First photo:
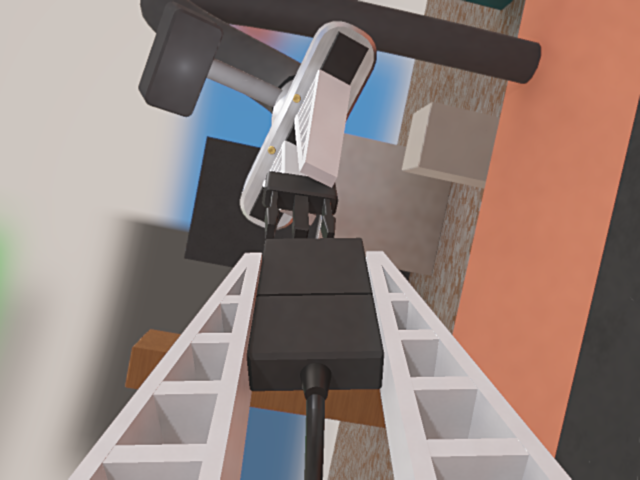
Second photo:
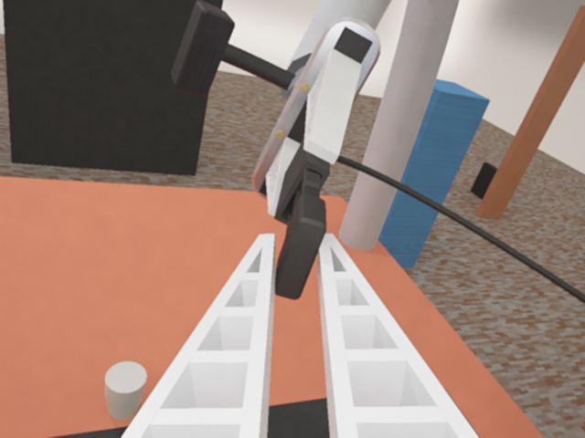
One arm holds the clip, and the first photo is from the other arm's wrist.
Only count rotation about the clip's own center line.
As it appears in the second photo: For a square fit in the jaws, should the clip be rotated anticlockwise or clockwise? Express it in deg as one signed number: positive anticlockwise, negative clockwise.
18
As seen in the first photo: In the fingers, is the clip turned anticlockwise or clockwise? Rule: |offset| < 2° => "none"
anticlockwise
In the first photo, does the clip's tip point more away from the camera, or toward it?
toward
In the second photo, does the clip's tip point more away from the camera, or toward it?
away
